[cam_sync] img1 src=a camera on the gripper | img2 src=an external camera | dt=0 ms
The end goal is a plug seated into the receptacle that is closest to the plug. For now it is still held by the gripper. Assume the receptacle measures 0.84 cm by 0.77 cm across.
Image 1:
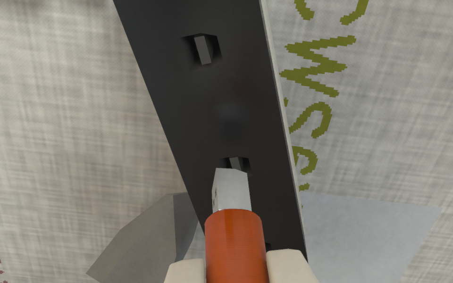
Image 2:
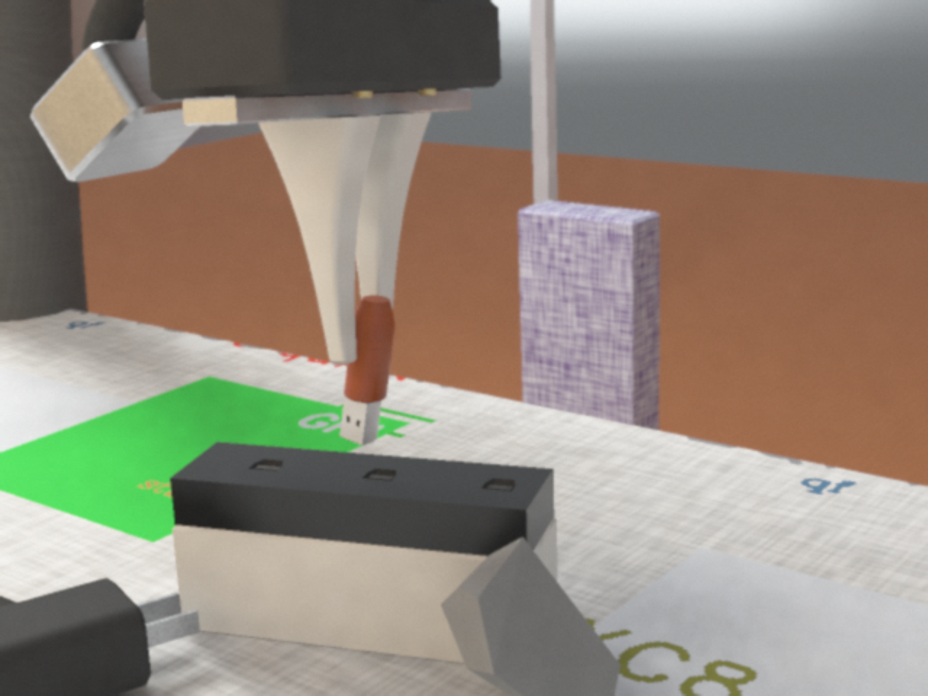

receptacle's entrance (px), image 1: (236, 169)
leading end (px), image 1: (229, 179)
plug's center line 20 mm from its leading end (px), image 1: (235, 255)
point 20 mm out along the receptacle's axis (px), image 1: (234, 227)
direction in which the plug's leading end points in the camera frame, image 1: [-0.06, -0.70, 0.72]
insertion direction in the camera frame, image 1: [0.04, -0.59, 0.80]
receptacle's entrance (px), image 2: (381, 474)
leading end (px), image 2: (360, 438)
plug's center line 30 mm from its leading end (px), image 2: (372, 332)
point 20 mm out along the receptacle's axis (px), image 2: (377, 404)
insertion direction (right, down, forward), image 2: [0.04, 0.96, 0.29]
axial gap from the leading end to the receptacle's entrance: 9.9 mm
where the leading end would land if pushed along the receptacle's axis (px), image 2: (362, 473)
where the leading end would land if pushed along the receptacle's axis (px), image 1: (230, 153)

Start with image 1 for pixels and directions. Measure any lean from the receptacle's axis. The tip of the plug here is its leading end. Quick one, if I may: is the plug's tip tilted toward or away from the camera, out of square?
Toward

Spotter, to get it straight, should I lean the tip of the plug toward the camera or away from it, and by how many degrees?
Away from the camera, 7.6°

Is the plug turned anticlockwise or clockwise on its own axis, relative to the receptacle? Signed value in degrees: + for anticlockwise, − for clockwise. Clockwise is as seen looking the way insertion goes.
-21.3

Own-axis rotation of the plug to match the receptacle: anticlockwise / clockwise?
anticlockwise

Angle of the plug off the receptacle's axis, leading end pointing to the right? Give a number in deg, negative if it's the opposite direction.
-5.6

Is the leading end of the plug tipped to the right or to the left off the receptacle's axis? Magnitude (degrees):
left, 5.6°

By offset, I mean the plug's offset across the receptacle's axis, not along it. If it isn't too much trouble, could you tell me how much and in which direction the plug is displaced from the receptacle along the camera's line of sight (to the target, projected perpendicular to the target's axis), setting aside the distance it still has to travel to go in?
5.1 mm toward the camera

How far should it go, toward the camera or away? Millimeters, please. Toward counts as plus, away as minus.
-5.1 mm

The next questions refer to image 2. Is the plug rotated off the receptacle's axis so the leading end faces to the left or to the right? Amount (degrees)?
left, 9.4°
